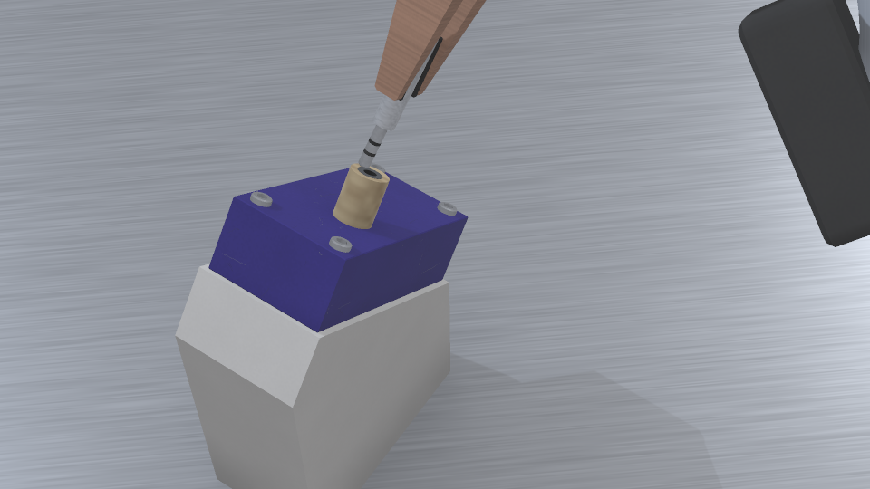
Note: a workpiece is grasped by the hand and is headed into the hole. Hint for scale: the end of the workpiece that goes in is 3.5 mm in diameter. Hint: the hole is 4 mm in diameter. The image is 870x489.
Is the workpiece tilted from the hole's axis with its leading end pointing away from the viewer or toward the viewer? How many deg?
6 degrees away
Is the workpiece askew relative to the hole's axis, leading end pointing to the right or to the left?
left
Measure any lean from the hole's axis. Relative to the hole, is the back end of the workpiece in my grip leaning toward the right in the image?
Yes
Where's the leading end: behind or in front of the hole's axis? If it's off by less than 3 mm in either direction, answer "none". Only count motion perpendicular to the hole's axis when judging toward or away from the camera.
in front
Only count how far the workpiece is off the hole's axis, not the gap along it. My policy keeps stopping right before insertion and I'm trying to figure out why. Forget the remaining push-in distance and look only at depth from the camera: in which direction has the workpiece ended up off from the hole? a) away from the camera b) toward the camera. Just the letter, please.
b
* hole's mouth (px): [370, 173]
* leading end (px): [363, 165]
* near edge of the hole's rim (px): [369, 175]
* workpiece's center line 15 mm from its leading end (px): [385, 120]
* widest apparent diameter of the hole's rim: 14 px
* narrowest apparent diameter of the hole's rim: 4 px
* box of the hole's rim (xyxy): [363, 169, 376, 176]
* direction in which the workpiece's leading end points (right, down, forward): [-0.42, 0.80, 0.42]
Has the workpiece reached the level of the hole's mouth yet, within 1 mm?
no
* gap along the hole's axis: 3.4 mm
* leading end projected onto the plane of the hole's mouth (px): [359, 176]
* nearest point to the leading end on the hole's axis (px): [374, 162]
